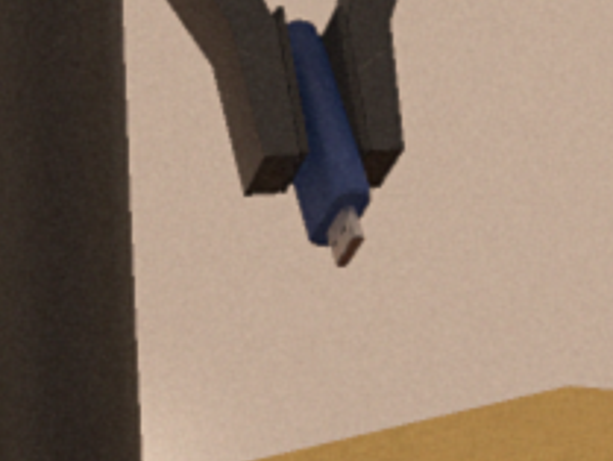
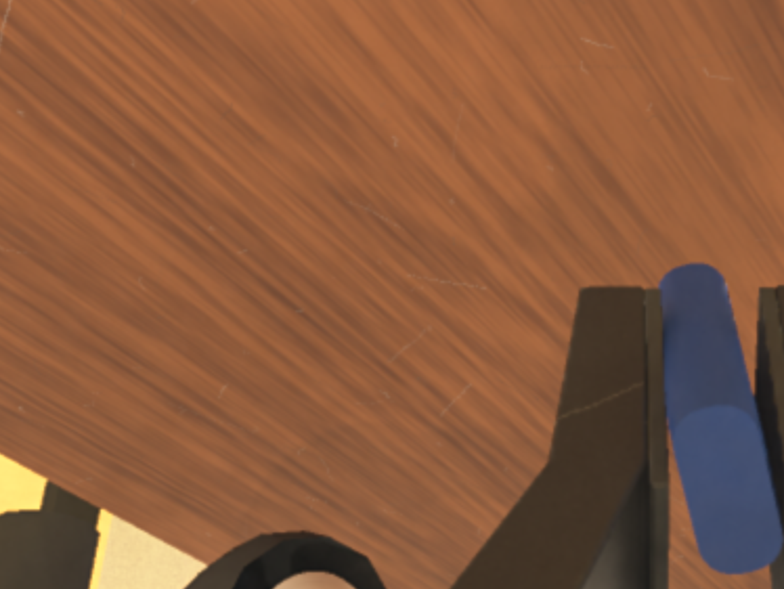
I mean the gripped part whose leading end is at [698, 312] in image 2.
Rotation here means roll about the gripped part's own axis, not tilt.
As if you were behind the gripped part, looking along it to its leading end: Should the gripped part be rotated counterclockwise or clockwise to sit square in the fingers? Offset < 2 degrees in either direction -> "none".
clockwise
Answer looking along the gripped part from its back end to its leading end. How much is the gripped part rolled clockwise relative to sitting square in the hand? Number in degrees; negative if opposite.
-13
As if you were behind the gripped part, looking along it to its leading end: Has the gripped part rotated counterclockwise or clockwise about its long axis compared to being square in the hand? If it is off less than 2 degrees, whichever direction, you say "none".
counterclockwise
